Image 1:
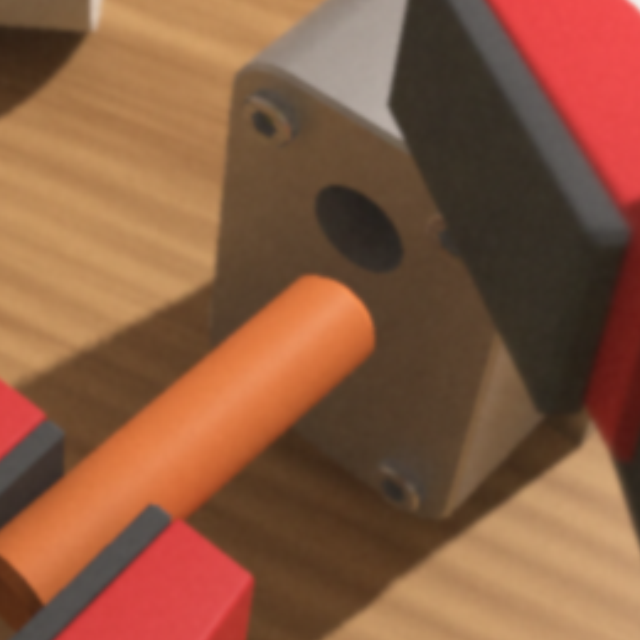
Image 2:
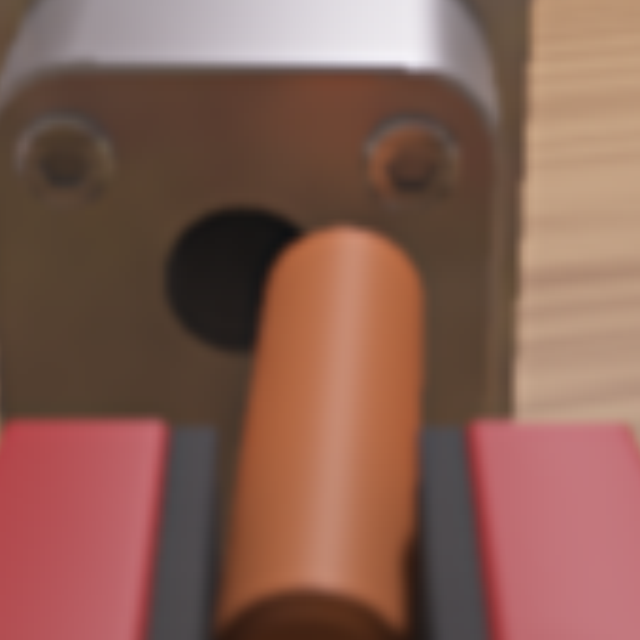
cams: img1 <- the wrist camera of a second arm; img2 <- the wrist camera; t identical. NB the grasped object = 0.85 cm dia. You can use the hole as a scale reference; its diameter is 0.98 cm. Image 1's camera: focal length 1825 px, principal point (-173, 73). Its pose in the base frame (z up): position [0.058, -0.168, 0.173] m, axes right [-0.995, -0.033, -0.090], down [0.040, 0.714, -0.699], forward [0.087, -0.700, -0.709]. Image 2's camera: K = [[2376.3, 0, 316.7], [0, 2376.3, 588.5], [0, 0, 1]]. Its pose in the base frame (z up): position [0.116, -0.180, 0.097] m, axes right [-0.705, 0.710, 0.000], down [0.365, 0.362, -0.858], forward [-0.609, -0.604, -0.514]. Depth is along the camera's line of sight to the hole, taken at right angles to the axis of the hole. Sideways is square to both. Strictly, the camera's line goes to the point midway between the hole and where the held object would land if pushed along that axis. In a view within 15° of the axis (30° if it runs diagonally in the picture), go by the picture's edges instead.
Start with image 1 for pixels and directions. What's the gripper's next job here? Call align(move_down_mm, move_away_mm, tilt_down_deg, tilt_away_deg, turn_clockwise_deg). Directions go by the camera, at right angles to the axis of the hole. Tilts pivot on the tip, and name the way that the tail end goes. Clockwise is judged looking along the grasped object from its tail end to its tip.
align(-4.2, 6.2, 2, 0, 0)
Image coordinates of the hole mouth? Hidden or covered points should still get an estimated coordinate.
(358, 229)
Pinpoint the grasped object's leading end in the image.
(340, 311)
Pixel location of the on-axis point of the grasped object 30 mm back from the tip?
(94, 523)
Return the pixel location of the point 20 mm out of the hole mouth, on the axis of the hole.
(215, 357)
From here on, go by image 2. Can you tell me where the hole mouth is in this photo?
(244, 281)
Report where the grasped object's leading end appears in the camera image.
(344, 295)
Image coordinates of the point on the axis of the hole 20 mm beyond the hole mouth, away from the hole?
(226, 433)
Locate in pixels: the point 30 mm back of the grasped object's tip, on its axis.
(320, 567)
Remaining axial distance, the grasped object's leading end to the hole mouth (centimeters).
1.14 cm
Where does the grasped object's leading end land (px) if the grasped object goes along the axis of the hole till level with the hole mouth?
(346, 217)
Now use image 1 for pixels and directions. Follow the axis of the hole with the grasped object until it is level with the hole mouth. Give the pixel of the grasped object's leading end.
(421, 236)
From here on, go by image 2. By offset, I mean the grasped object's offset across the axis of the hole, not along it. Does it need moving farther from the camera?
Yes.
